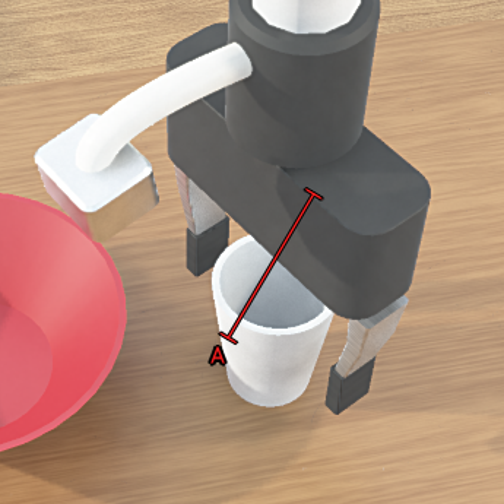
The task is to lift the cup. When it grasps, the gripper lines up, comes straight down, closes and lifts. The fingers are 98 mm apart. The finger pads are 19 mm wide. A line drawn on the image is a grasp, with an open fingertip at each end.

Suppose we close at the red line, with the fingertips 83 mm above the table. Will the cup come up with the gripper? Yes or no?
No
